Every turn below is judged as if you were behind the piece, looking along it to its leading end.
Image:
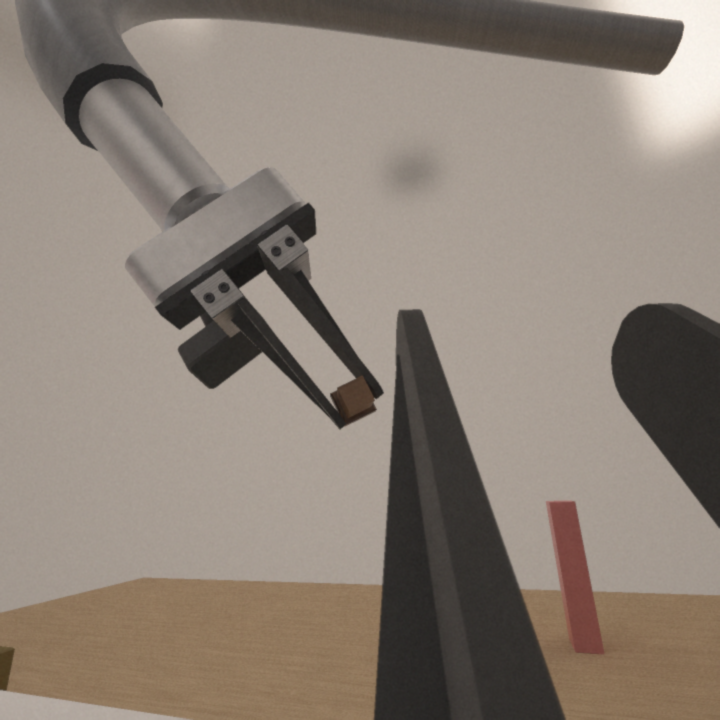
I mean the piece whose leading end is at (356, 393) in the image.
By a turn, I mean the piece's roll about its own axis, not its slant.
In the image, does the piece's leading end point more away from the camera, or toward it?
toward
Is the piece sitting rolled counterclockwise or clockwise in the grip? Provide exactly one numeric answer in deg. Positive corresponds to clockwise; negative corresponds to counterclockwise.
-13
